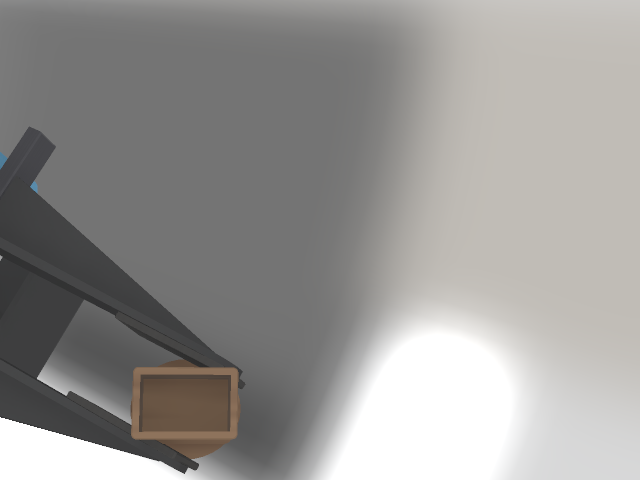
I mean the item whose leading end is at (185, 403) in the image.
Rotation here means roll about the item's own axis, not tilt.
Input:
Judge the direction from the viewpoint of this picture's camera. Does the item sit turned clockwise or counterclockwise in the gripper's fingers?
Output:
counterclockwise
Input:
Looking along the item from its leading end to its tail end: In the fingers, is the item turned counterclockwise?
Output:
yes
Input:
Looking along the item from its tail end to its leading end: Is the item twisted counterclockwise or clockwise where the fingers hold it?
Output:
clockwise
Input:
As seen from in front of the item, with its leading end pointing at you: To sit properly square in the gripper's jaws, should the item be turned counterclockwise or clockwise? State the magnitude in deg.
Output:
29 degrees clockwise
